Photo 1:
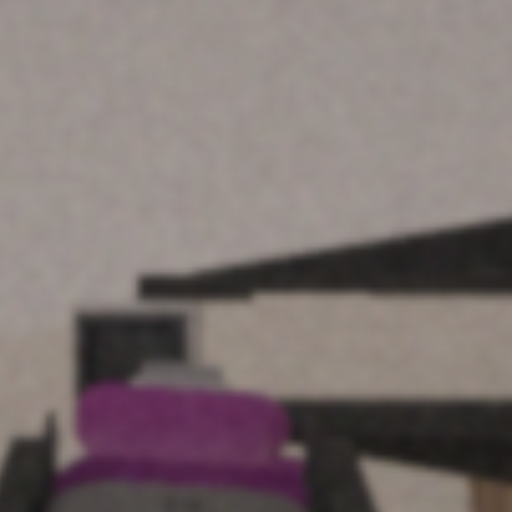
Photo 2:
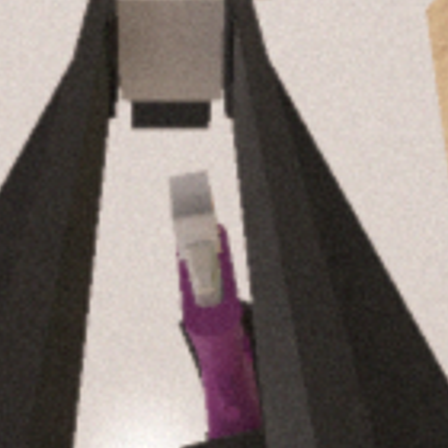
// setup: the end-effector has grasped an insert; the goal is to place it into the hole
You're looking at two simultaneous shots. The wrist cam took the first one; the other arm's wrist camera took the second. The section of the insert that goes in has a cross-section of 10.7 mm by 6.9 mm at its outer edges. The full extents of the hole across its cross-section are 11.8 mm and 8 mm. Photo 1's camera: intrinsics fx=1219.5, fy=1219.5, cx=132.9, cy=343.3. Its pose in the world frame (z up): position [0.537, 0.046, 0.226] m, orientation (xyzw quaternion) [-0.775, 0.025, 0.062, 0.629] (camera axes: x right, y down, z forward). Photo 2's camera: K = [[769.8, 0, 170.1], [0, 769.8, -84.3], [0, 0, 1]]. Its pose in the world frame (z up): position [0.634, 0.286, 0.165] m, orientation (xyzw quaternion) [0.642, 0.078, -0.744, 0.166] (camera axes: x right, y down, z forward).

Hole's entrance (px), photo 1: (130, 356)
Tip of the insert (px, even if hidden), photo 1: (180, 387)
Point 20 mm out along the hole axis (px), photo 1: (121, 367)
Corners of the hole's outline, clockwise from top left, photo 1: (89, 328), (172, 328), (172, 384), (89, 384)
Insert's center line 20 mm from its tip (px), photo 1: (180, 434)
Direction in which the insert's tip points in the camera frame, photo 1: [0.04, -0.23, 0.97]
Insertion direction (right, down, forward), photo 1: [0.06, -0.06, 1.00]
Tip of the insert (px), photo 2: (189, 193)
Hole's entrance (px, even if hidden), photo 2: (170, 100)
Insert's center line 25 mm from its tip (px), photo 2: (213, 309)
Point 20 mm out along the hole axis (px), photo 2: (170, 196)
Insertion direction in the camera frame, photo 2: [0.00, -0.94, -0.35]
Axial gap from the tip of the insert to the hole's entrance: 13.0 mm
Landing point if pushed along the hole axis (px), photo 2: (190, 126)
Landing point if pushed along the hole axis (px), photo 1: (181, 378)
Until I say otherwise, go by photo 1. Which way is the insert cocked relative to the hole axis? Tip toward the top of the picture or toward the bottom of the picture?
Up
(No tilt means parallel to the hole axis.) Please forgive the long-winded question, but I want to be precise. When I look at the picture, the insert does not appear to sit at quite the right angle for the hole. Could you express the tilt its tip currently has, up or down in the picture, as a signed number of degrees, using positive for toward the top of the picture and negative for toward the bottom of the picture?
+10°
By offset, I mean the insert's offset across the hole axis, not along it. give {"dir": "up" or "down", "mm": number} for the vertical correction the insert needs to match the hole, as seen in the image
{"dir": "up", "mm": 3.2}
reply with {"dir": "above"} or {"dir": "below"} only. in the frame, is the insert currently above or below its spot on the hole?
{"dir": "below"}
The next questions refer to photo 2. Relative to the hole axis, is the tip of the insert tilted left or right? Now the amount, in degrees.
10° left
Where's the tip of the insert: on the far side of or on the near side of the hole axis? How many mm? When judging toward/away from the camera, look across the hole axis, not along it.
7.3 mm to the near side
